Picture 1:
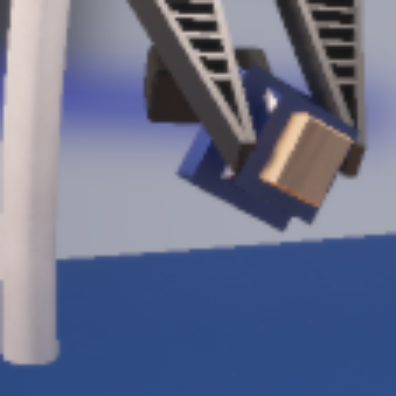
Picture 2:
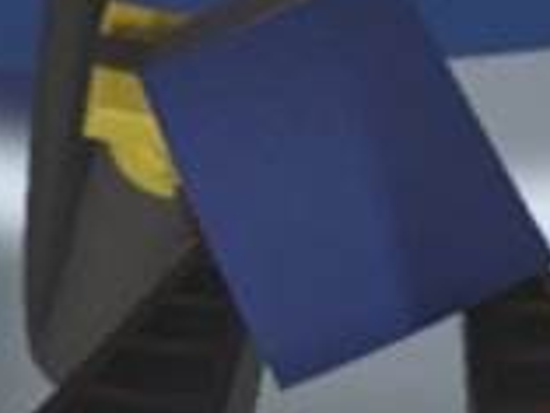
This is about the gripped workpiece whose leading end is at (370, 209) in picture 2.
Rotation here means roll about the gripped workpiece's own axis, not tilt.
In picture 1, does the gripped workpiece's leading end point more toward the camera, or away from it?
Toward

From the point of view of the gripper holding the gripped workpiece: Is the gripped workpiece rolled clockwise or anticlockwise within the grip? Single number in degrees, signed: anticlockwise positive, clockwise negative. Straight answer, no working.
27

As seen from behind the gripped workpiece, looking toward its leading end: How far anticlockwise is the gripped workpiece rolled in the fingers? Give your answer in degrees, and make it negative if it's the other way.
27
